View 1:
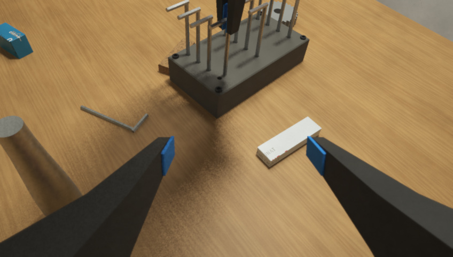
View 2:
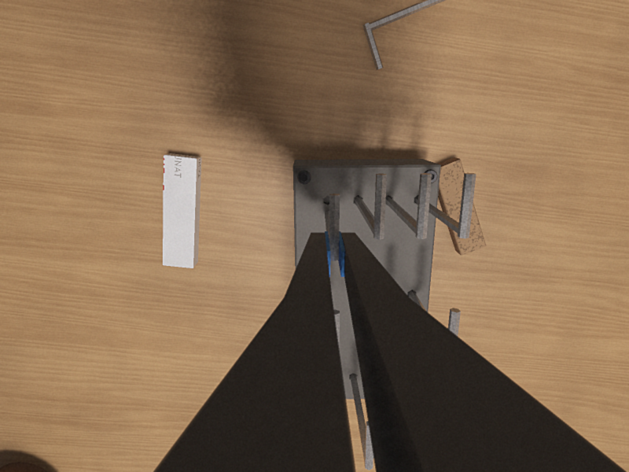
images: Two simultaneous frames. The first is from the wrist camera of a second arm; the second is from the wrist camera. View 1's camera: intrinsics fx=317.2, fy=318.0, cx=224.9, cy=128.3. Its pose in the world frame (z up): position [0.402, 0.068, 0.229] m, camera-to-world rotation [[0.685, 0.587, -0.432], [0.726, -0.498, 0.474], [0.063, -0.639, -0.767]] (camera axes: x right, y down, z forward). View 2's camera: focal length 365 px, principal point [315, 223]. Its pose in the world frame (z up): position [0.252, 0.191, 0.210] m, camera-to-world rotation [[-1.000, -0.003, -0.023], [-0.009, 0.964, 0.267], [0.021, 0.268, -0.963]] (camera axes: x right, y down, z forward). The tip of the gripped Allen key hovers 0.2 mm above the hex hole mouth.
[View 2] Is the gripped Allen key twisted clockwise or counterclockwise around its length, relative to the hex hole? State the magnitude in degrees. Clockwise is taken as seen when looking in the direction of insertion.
Hard to tell from this view: probably between 7° clockwise and 24° counterclockwise. I'd look again from closer, or from another side.

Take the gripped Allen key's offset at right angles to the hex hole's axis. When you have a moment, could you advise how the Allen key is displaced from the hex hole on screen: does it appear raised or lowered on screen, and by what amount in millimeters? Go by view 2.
Lowered, 6.8 mm

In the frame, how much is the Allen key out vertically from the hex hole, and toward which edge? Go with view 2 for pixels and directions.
6.8 mm, toward the bottom edge

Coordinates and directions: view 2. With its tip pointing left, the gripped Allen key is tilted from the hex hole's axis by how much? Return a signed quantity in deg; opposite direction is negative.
-1

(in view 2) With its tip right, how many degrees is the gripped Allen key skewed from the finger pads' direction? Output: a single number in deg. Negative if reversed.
0

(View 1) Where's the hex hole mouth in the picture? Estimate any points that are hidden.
[219, 77]

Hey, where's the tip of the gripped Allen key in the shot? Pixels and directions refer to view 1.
[224, 74]

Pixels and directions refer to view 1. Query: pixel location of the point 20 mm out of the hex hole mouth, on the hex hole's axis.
[220, 60]

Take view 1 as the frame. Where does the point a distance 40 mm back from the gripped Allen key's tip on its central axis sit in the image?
[227, 39]

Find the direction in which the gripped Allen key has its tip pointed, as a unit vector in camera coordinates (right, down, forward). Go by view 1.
[-0.07, 0.62, 0.78]

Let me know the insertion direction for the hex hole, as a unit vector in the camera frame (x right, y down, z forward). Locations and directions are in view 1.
[-0.06, 0.64, 0.77]

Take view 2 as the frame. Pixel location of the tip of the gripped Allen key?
[327, 214]

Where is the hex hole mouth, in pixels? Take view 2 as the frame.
[327, 200]

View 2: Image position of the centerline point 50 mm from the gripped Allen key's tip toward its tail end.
[332, 244]

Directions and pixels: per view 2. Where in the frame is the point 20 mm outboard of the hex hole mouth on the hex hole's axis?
[330, 210]

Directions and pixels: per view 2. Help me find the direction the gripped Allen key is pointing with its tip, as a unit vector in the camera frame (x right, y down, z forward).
[0.00, -0.25, 0.97]

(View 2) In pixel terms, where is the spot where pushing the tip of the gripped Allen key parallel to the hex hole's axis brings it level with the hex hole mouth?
[327, 214]

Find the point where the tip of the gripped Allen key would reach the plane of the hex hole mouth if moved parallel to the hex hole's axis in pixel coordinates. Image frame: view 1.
[224, 74]
